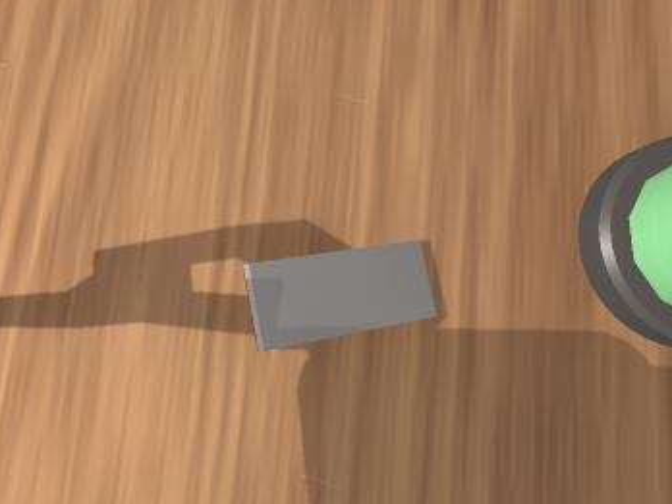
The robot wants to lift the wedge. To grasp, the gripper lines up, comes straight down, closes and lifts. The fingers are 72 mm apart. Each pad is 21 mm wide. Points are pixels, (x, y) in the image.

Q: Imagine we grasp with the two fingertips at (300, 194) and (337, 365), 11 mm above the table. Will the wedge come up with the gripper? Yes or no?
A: Yes
